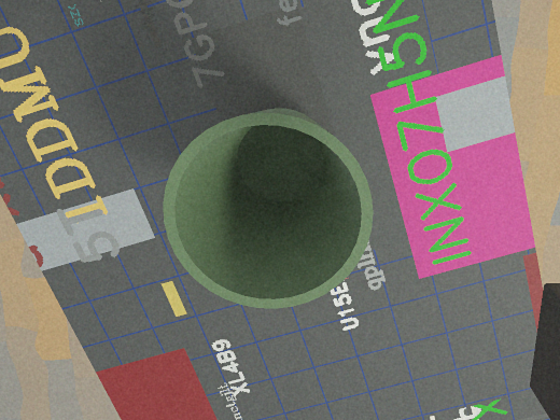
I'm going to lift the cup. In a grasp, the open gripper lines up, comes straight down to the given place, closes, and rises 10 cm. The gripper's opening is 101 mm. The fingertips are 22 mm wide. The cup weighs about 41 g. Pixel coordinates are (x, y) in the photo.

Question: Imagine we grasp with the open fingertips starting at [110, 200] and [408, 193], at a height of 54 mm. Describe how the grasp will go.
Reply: It's held firmly, and lifts cleanly.
